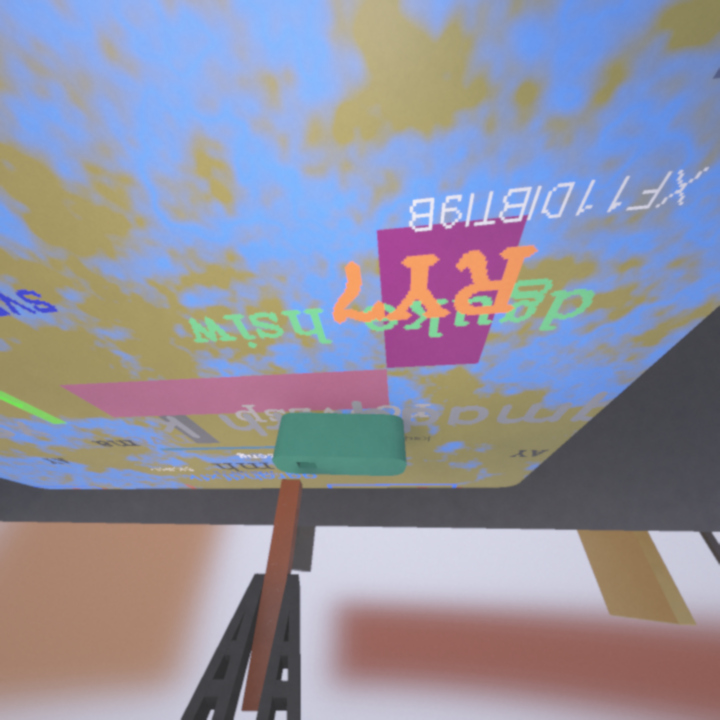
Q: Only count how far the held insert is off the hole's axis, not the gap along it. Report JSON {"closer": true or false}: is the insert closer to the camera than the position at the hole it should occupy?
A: {"closer": false}
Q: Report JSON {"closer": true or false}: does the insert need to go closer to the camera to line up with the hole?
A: {"closer": true}
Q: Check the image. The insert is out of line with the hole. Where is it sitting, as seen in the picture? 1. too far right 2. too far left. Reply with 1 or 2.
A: 2
